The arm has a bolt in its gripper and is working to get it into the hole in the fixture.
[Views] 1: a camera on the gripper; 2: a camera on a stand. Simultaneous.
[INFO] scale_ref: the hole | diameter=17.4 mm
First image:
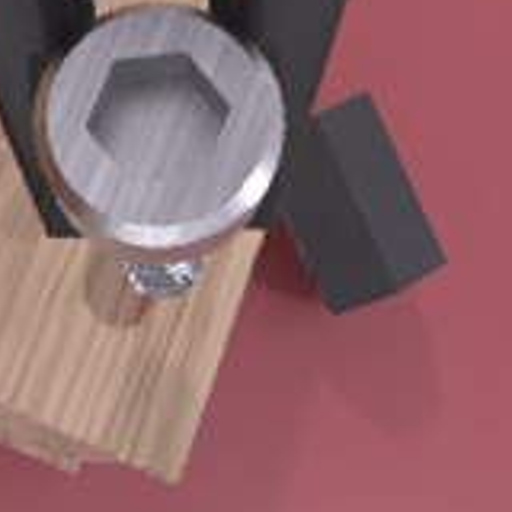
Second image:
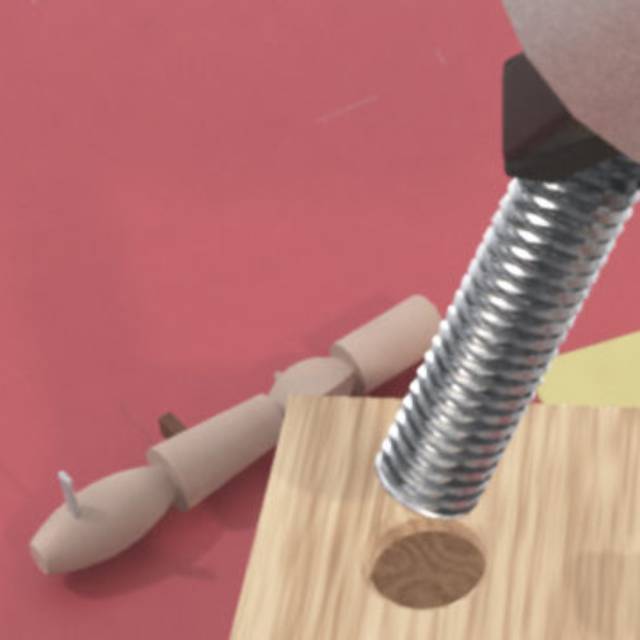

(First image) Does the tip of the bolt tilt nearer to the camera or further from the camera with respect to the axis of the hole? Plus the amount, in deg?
26 deg further
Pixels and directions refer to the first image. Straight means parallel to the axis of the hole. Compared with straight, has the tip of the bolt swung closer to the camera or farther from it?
farther
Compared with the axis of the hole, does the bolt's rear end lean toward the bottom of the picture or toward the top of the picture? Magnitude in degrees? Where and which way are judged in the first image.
7 deg up
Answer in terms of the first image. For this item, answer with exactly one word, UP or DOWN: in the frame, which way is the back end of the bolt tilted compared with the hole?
UP
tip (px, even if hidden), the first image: (163, 257)
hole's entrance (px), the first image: (124, 284)
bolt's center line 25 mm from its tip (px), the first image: (162, 235)
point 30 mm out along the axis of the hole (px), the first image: (193, 264)
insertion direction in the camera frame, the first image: [-0.44, 0.18, 0.88]
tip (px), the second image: (425, 483)
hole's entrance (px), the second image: (427, 556)
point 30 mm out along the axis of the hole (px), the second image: (412, 414)
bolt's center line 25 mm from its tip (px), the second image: (494, 348)
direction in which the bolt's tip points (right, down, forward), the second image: [-0.40, 0.80, 0.44]
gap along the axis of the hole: 18.7 mm
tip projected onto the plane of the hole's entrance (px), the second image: (434, 569)
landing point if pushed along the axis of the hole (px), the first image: (122, 270)
